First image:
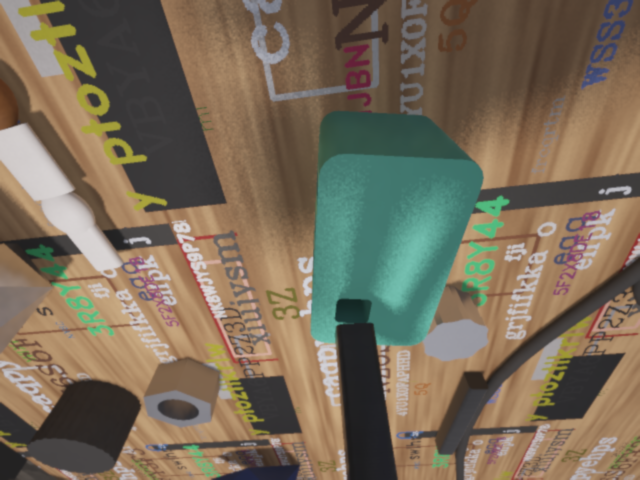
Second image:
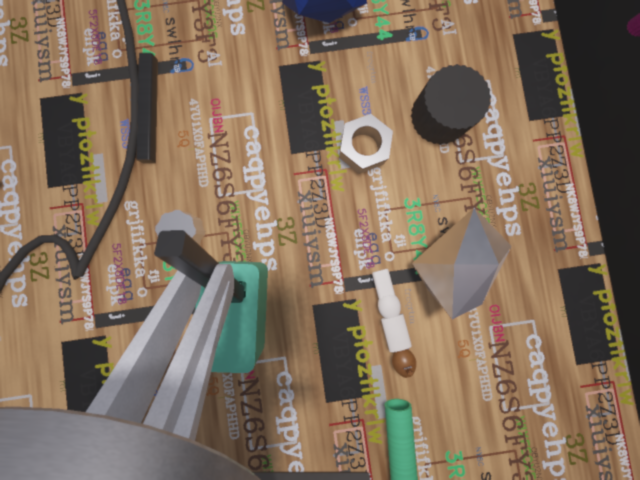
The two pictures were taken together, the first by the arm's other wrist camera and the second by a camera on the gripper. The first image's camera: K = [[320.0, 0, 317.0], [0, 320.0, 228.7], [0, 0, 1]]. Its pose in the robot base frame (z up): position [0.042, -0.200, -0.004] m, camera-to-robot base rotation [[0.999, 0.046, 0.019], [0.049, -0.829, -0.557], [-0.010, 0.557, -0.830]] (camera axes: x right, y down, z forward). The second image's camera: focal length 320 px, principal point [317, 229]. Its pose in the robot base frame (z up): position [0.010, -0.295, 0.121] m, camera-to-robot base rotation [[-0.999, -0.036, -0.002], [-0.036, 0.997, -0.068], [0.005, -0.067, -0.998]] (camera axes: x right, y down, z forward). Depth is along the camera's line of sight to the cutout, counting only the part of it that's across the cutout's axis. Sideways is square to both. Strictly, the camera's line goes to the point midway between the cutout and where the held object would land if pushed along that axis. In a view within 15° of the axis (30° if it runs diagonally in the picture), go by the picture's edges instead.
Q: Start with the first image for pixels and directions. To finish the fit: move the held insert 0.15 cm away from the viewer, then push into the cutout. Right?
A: No. Tilt the held insert's rear end 21° toward the viewer, pivoting on its tip. Turn it 2° clockwise, as seen from its rear end. Then make that move, and slide it straight in.

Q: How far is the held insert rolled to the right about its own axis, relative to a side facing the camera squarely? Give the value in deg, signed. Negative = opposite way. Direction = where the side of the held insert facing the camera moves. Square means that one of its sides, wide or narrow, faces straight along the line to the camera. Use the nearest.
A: 9
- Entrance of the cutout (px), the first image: [352, 311]
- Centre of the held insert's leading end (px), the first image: [353, 329]
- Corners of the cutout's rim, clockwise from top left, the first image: [336, 298], [372, 299], [367, 323], [334, 322]
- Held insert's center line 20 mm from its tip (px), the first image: [363, 415]
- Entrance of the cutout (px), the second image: [237, 289]
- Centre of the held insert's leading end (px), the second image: [235, 293]
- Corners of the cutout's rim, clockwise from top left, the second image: [229, 280], [246, 281], [245, 298], [228, 298]
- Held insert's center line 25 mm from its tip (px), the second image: [220, 282]
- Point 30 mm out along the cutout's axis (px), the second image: [222, 297]
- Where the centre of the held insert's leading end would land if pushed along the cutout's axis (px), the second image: [238, 292]
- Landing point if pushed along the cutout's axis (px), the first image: [351, 307]
